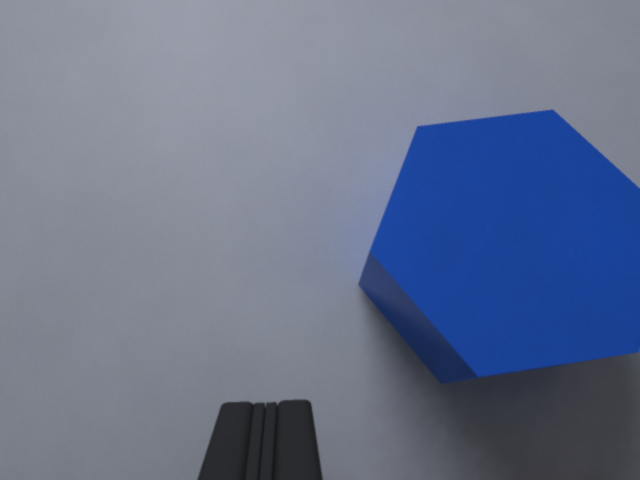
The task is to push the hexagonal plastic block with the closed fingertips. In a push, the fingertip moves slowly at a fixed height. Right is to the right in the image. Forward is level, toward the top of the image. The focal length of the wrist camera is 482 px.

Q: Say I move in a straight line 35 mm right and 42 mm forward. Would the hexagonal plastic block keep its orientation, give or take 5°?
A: No

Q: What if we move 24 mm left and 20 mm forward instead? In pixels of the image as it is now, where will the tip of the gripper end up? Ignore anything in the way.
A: (164, 340)
